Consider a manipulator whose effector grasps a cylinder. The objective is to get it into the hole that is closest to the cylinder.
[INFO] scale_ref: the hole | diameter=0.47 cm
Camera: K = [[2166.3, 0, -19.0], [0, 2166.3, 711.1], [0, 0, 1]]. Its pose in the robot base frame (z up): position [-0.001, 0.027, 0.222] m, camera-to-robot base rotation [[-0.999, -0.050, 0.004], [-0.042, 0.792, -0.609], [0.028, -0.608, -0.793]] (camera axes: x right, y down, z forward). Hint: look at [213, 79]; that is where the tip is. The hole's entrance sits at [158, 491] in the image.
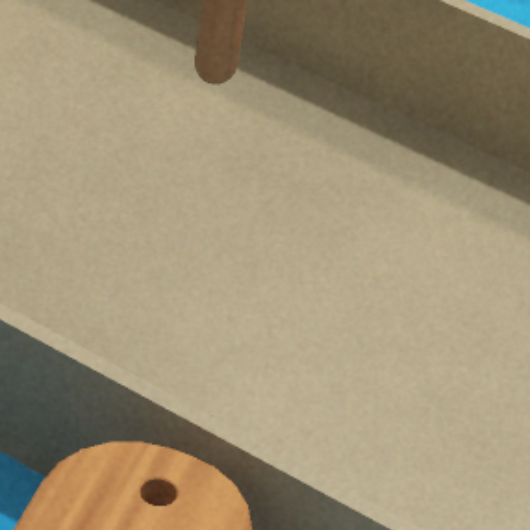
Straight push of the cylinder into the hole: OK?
Yes. It's lined up and straight, so push it straight in.
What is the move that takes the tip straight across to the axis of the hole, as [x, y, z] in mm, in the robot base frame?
[0.0, 0.0, 0.0]
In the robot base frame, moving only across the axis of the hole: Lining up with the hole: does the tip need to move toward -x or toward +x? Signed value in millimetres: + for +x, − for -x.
0.0
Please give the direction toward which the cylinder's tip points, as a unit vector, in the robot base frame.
[0.00, 0.00, -1.00]
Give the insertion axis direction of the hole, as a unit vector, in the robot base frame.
[0.00, 0.00, -1.00]
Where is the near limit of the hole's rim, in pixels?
[156, 505]
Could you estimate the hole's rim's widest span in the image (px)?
37
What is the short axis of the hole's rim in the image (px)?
27
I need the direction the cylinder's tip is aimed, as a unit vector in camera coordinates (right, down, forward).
[-0.03, 0.61, 0.79]
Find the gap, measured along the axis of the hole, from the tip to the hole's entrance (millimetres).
61.8
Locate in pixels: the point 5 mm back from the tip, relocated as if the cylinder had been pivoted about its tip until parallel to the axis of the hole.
[219, 38]
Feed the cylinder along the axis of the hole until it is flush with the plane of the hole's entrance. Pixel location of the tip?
[158, 491]
